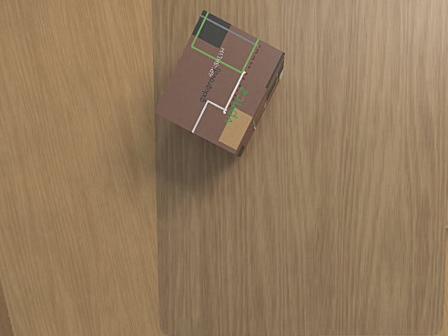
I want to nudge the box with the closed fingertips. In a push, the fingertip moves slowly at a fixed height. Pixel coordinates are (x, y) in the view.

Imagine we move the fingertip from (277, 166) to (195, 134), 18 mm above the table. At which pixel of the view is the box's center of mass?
(224, 91)

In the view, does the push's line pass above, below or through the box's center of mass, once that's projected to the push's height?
Below it

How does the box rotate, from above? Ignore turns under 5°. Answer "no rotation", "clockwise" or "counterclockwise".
clockwise
